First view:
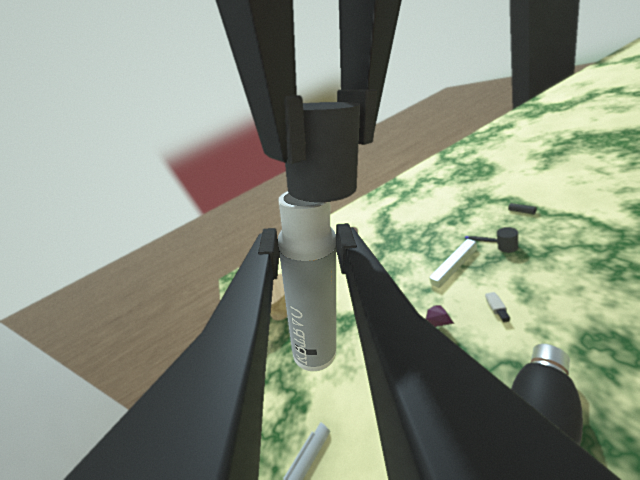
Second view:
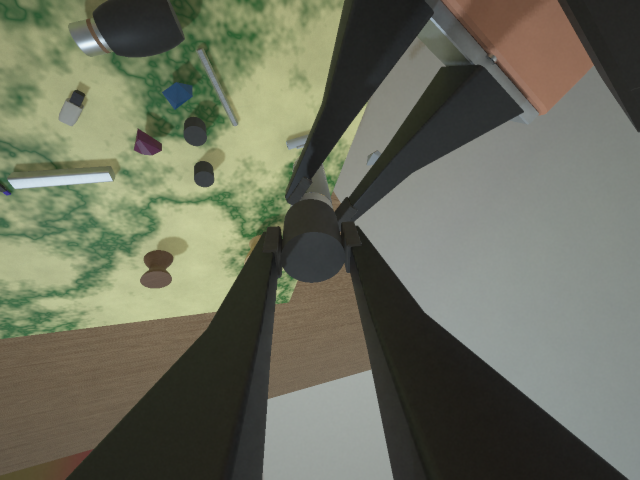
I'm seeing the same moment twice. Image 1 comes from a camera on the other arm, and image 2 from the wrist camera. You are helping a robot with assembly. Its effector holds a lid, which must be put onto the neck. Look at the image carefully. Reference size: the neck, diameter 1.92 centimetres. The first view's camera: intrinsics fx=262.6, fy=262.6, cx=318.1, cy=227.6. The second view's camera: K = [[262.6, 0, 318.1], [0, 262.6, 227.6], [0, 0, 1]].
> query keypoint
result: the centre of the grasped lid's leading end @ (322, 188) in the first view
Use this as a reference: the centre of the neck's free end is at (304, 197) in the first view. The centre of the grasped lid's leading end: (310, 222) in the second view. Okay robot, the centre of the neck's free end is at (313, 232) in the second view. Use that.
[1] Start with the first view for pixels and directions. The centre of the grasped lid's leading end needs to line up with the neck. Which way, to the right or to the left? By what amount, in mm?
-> 6 mm left
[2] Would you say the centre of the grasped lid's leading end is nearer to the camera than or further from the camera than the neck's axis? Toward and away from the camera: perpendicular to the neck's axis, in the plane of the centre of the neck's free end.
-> nearer
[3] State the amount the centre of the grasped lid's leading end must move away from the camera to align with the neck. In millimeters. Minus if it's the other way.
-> 6
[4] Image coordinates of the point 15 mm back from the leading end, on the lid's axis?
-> (320, 143)
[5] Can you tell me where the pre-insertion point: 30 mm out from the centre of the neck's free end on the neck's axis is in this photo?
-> (298, 108)
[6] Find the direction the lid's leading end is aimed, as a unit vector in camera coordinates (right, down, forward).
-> [0.03, 0.87, 0.50]
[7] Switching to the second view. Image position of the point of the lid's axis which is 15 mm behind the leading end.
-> (311, 241)
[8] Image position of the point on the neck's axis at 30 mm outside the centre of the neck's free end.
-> (316, 275)
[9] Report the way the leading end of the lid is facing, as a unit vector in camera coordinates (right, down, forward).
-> [-0.06, -0.53, 0.84]
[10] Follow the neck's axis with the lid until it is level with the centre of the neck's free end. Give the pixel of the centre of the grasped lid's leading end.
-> (310, 216)
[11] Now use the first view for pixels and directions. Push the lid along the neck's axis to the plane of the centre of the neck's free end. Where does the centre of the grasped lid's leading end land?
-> (322, 203)
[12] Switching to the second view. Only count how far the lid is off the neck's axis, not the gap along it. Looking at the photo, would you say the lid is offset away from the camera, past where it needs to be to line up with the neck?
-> No
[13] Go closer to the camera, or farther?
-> Farther.
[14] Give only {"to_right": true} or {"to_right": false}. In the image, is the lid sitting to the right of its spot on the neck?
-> {"to_right": false}
